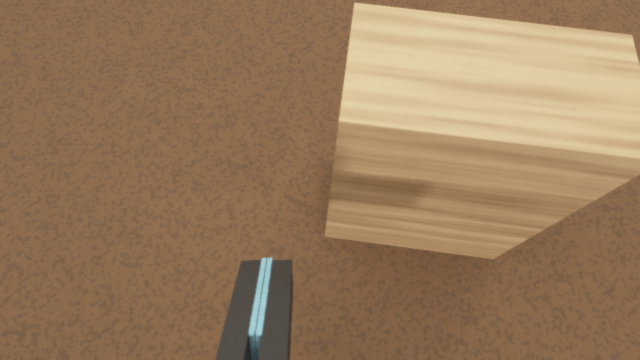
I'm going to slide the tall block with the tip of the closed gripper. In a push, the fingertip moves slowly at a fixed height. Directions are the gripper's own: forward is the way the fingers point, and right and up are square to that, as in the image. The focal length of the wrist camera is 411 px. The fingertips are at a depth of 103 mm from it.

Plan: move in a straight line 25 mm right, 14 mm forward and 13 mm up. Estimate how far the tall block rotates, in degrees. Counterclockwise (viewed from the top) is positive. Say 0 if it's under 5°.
-10
